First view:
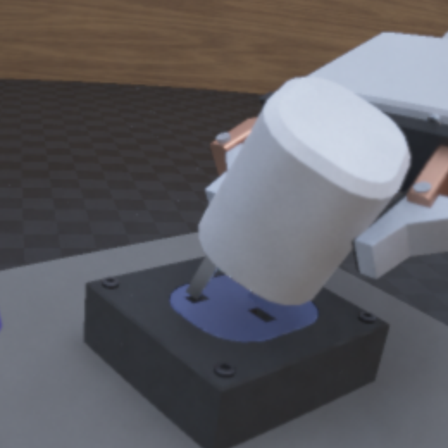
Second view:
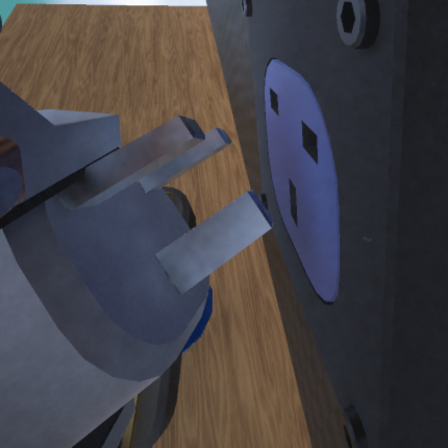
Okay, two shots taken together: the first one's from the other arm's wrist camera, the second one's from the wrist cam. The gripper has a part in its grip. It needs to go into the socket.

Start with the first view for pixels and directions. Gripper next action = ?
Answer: Tilt the part's tail end 18 degrees to the left and 20 degrees further from the camera, pivoting on its tip. Twist it 30 degrees clockwise, as seen from its tail end. Shift the part 3 mm to the right and 6 mm further from the camera. Then slide it straight in.
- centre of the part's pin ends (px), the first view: (239, 286)
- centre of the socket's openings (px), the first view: (245, 304)
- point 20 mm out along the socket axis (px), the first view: (254, 243)
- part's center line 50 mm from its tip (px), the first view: (322, 161)
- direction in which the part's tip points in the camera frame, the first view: [-0.43, 0.62, 0.66]
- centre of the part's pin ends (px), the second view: (240, 173)
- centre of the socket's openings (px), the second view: (291, 166)
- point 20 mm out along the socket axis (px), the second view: (162, 196)
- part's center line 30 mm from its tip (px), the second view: (69, 286)
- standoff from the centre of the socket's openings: 8 mm
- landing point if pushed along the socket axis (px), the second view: (283, 163)
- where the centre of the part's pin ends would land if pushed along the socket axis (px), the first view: (235, 311)
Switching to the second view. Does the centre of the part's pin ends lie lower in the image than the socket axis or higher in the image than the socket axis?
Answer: higher
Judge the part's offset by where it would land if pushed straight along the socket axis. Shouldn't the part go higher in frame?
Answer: No
